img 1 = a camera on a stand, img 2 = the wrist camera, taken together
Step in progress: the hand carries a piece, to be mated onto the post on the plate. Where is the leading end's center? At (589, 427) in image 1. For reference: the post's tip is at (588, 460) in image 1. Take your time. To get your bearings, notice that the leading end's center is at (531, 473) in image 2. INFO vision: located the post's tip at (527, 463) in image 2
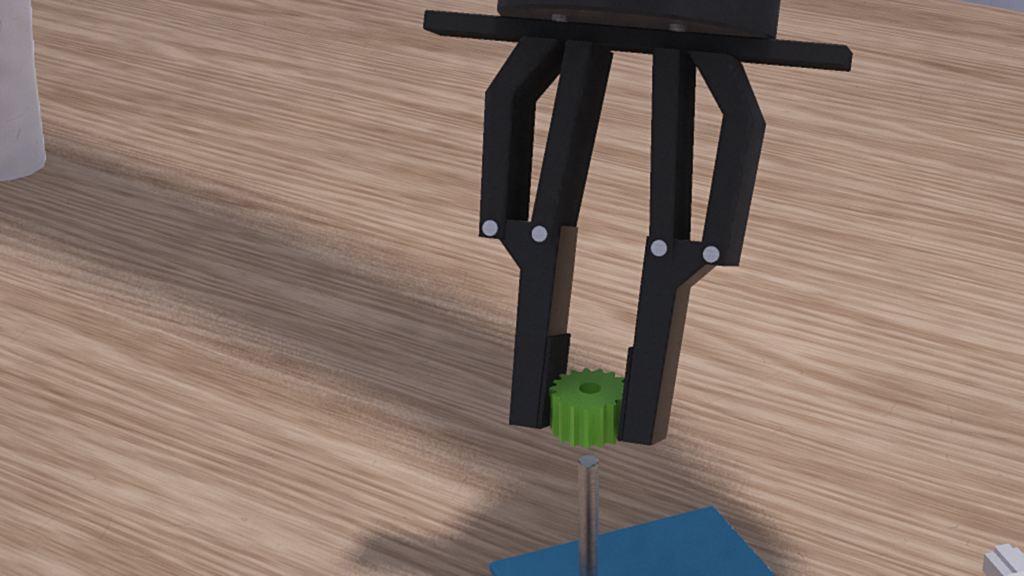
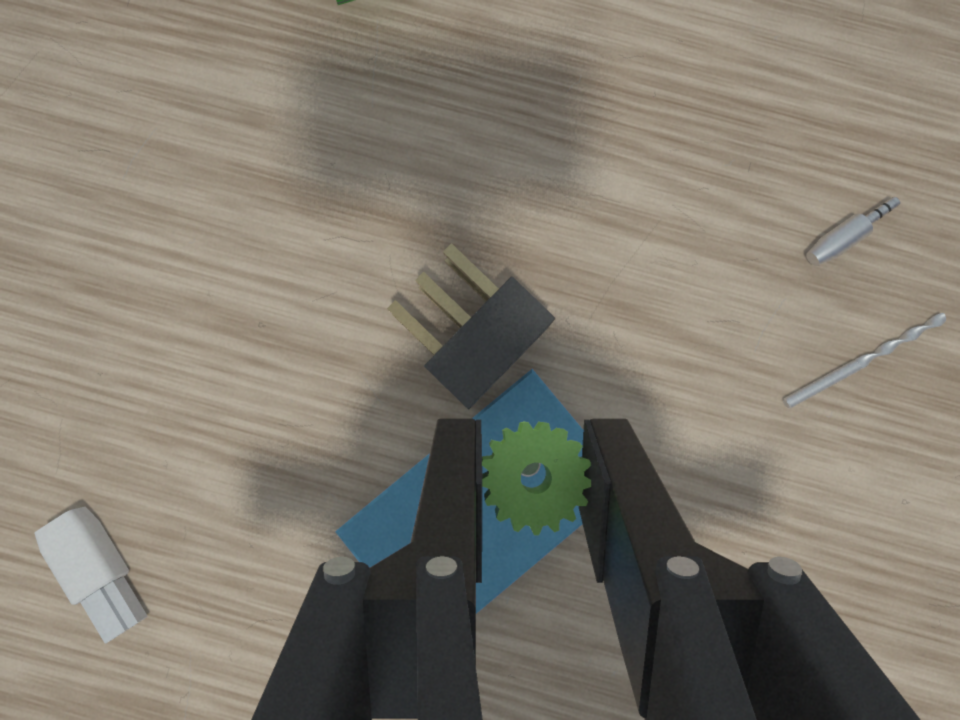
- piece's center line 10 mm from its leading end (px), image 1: (590, 398)
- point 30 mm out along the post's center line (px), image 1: (588, 373)
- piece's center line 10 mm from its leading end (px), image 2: (534, 476)
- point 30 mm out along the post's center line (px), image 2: (538, 474)
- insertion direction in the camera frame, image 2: [0.00, 0.07, 1.00]
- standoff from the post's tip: 10.8 mm
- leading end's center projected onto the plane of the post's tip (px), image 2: (527, 469)
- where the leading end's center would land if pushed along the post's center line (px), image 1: (589, 457)
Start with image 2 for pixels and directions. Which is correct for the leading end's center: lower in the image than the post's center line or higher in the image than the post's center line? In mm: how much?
1.3 mm lower
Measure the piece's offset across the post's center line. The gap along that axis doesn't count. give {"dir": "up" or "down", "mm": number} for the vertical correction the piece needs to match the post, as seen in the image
{"dir": "up", "mm": 1.3}
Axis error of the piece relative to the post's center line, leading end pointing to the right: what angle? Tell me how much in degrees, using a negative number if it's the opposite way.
0
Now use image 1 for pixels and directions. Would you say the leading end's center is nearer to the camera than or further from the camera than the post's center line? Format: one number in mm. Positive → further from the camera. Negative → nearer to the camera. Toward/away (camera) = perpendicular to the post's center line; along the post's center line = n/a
1.3
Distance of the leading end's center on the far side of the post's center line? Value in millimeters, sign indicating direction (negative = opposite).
1.3
